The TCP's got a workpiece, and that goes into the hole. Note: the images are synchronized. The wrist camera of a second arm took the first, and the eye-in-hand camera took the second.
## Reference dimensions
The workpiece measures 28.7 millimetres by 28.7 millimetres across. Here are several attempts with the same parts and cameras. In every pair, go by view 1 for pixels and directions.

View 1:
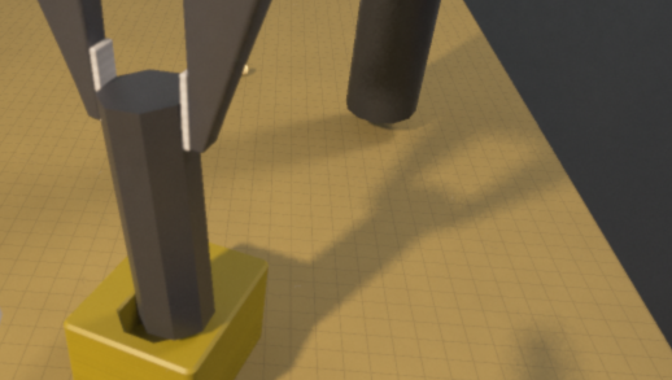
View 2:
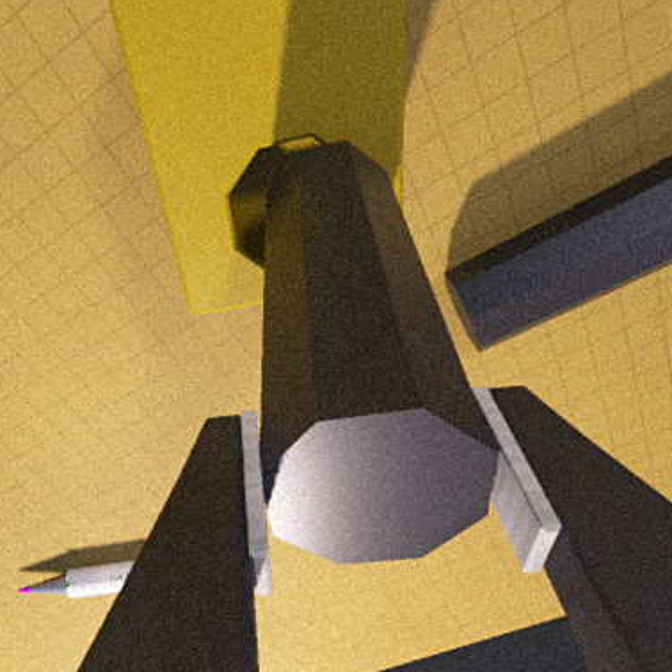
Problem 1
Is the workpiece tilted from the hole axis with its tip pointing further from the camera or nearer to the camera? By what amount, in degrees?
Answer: Further, 0.5 degrees
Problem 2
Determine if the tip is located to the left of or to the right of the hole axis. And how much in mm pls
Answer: Right, 7.3 mm
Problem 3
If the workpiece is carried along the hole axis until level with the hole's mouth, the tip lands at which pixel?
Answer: (177, 318)
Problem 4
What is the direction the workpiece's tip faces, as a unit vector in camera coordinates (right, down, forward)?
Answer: [0.06, 0.74, 0.67]

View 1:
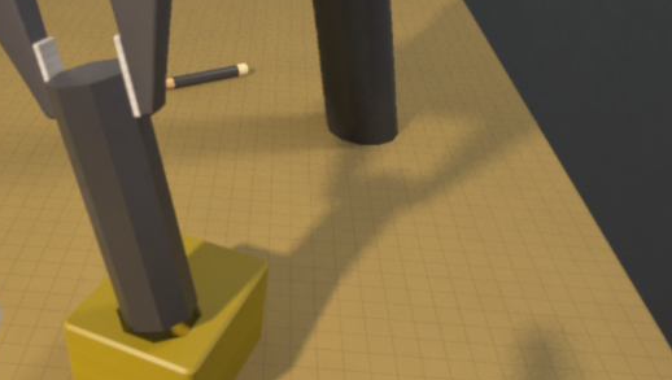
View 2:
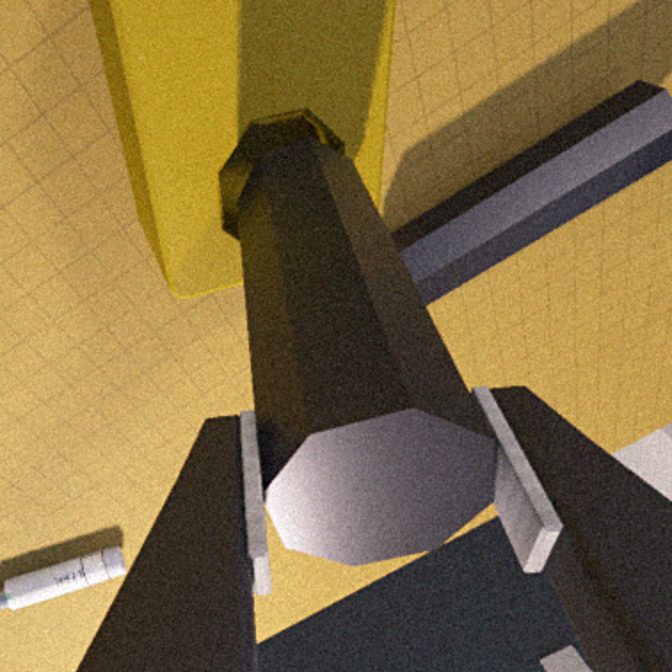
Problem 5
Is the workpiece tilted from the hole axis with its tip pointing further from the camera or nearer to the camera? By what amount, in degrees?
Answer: Nearer, 9.6 degrees
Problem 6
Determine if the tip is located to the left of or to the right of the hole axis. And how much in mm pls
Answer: Right, 0.6 mm
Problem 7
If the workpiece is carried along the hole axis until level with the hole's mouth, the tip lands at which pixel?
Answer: (161, 318)
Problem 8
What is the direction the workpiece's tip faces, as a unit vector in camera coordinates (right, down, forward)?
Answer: [0.19, 0.82, 0.54]

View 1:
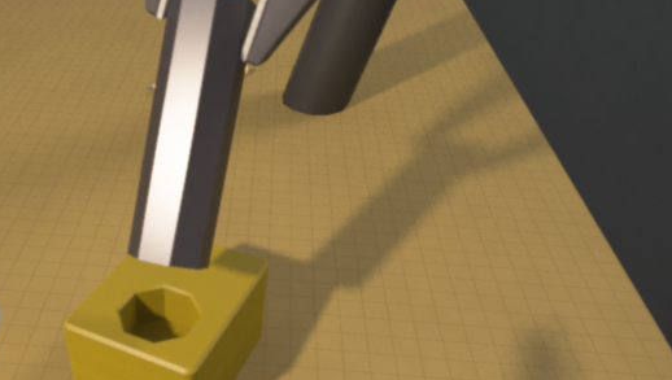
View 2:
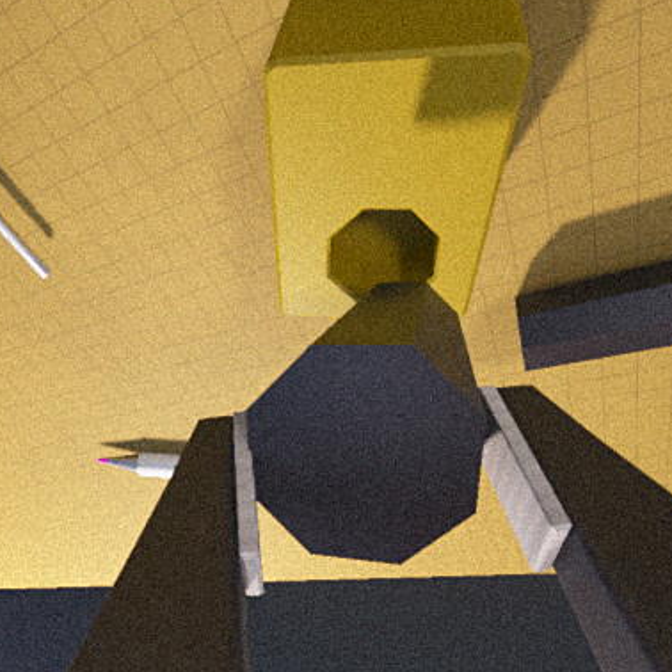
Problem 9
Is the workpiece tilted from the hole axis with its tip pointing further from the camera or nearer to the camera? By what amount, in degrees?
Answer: Nearer, 31.5 degrees
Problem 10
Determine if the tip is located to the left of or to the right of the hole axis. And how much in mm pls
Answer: Right, 4.2 mm
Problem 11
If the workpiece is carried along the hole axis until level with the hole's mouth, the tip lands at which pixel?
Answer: (169, 320)
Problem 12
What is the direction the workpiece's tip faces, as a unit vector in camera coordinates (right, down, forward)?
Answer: [-0.19, 0.97, 0.15]
